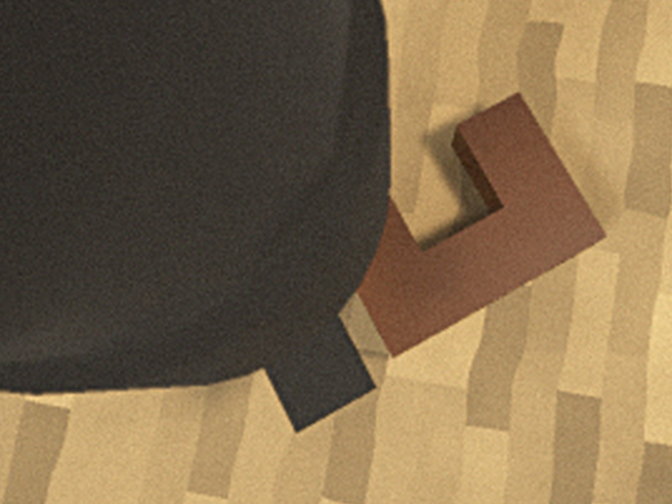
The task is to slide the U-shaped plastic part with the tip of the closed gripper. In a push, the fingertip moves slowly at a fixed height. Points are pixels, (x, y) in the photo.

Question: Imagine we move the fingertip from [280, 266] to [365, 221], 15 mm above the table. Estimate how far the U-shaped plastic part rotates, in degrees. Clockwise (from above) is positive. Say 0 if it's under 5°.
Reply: 10
